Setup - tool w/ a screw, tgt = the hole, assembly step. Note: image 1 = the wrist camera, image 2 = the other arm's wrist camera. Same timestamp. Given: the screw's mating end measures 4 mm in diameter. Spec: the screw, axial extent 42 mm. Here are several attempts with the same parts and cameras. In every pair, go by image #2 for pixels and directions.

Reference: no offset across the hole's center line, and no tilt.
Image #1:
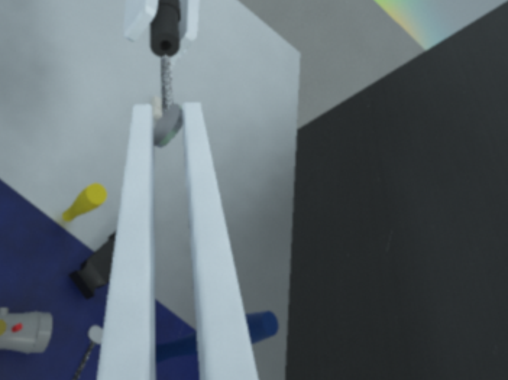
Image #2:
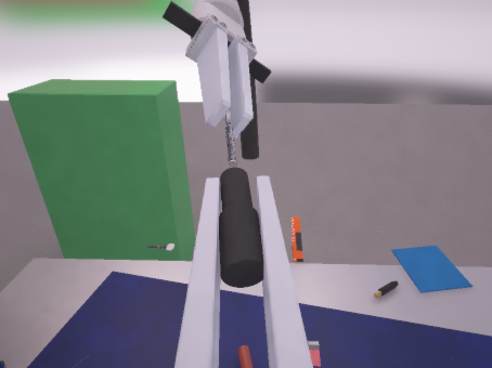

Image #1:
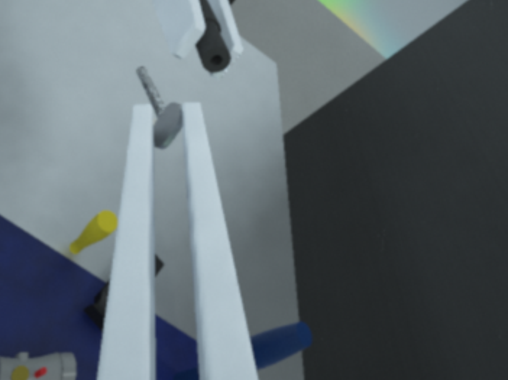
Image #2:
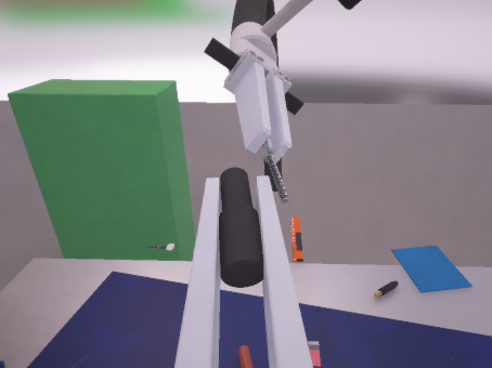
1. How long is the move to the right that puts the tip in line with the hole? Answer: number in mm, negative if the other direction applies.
-20.5
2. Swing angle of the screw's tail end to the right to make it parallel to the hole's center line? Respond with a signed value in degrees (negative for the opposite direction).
4
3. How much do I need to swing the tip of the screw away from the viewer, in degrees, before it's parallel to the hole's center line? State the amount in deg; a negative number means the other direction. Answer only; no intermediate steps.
-8
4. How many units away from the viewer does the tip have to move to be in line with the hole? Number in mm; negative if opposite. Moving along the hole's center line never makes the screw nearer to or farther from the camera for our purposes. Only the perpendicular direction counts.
-21.3
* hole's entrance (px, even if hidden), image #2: [234, 178]
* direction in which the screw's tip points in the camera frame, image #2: [0.24, 0.70, -0.68]

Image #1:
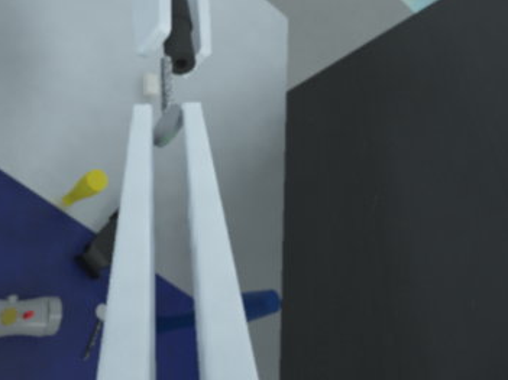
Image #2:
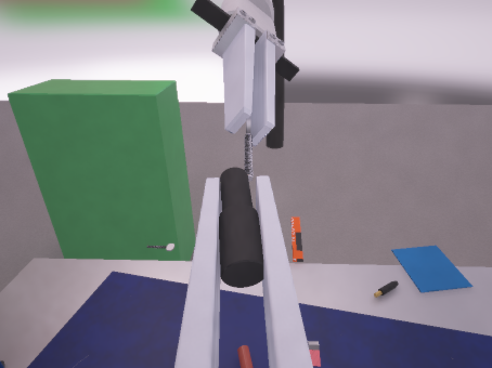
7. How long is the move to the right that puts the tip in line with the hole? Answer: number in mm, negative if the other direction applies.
-6.1
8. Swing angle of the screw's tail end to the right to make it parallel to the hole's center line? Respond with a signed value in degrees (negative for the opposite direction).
-6
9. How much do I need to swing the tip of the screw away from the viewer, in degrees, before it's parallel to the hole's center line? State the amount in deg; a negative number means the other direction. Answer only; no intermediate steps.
-3
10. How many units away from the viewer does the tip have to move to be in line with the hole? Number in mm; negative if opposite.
-1.7
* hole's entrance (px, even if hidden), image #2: [234, 178]
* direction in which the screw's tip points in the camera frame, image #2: [0.06, 0.65, -0.75]

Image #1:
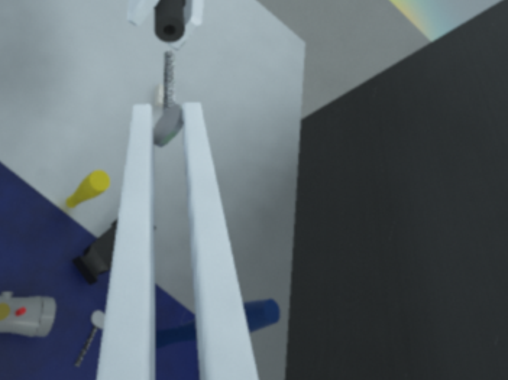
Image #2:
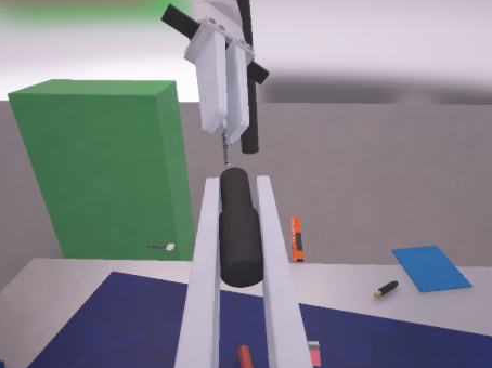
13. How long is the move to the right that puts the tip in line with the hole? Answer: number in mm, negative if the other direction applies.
1.9
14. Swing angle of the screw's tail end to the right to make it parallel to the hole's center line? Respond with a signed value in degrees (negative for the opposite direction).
1
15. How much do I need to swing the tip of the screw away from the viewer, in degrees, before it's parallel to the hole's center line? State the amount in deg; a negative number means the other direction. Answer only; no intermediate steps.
3
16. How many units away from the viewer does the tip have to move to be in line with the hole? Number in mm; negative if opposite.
-2.9
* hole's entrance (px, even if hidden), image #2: [234, 178]
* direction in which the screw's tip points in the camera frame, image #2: [0.17, 0.56, -0.81]

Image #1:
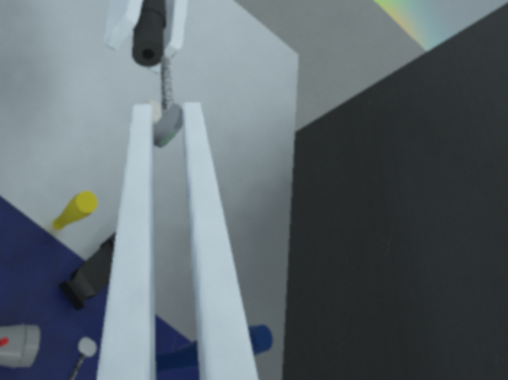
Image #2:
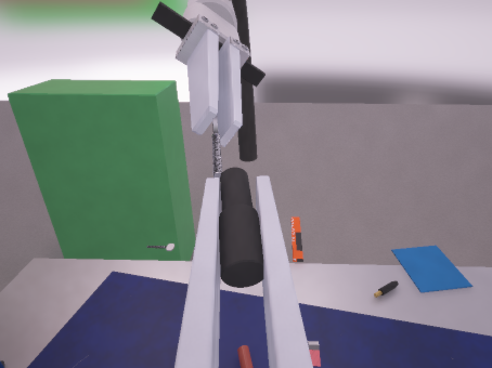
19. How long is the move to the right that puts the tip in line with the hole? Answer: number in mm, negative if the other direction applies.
6.8
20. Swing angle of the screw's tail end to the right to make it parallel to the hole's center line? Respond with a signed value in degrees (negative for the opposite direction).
0
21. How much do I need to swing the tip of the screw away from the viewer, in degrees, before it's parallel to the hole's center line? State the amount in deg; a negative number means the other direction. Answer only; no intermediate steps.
0
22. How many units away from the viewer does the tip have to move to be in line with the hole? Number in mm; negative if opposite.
1.8
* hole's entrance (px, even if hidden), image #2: [234, 178]
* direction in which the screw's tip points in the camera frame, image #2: [0.16, 0.61, -0.78]

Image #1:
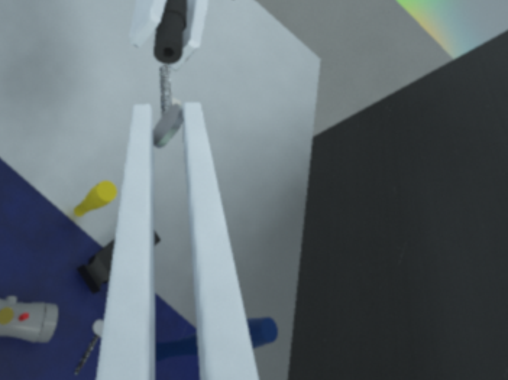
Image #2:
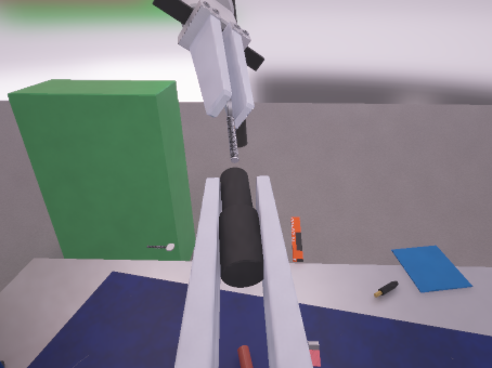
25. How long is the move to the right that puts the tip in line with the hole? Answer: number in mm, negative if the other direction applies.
-1.2
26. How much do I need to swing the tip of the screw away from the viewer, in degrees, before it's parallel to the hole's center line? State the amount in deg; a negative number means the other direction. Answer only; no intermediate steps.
-8
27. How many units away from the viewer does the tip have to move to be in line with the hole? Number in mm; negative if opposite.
0.1
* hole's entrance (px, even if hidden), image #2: [234, 178]
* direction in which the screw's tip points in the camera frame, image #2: [0.16, 0.71, -0.69]
